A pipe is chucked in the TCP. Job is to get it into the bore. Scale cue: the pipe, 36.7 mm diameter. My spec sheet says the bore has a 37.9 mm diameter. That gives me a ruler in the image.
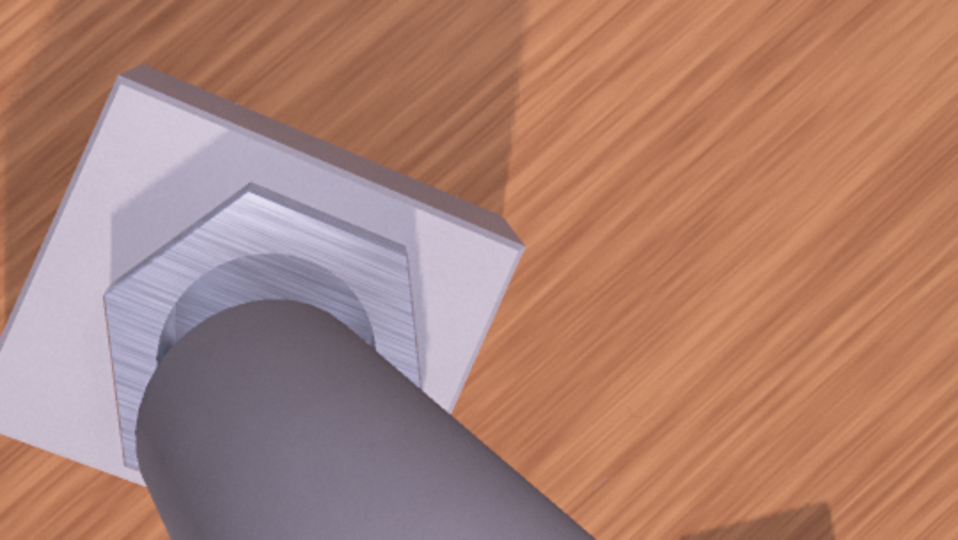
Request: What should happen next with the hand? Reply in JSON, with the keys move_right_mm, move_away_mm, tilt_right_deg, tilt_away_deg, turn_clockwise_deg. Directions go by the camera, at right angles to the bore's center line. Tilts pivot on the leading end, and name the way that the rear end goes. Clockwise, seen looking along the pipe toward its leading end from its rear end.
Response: {"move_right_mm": -0.5, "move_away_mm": 1.1, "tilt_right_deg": -18, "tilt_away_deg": 1, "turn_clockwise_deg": 0}
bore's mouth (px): (267, 359)
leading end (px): (262, 420)
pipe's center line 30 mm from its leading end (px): (322, 499)
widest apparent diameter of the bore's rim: 221 px
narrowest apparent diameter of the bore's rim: 209 px
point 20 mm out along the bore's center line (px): (262, 396)
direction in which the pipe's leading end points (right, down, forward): [-0.45, -0.09, 0.89]
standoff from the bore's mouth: 33.9 mm
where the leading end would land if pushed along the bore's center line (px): (271, 354)
